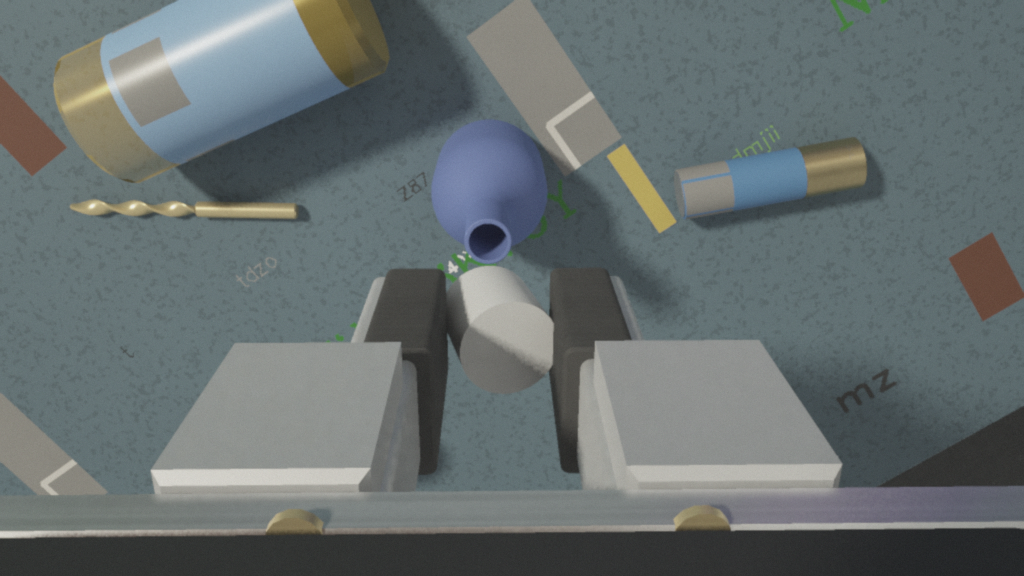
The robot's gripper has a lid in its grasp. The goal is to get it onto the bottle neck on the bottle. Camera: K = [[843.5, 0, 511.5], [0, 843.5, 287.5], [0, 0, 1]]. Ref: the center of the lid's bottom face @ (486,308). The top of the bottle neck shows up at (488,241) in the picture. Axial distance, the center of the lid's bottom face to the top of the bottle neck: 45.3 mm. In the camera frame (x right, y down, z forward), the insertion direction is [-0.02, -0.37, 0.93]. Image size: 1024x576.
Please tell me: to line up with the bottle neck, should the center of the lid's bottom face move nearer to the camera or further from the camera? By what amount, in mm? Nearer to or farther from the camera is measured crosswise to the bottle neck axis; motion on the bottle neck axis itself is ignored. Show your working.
Leading end at (486,308), bottle neck at (488,241)
Gap along the axis ≈ 45.3 mm
Pushed straight on, it lands at (488,225)
Its miss has a component of 16.3 px nearer to the camera
Scale that way ≈ 4.37 px/mm
Offset = 16.3 / 4.37 = 3.7 mm
Answer: 3.7 mm further

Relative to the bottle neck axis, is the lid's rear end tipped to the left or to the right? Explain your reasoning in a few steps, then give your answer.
Leading end at (486,308)
10 mm back along its center line: (500,332)
If it were straight, that would be at (485,333)
The difference has a component of 14.8 px to the right
At about 6.4 px/mm, that's 14.8 / 6.4 = 2.3 mm
Its rear end leans asin(2.3 / 10) = 13° that way, so its leading end points to the left
Answer: right

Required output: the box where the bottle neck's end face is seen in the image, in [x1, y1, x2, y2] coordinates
[464, 219, 511, 264]

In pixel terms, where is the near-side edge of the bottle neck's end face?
(488,219)

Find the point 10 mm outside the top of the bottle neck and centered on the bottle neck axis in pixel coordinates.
(487,257)

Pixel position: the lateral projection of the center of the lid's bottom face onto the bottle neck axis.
(485,328)

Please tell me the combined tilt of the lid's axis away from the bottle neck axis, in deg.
13
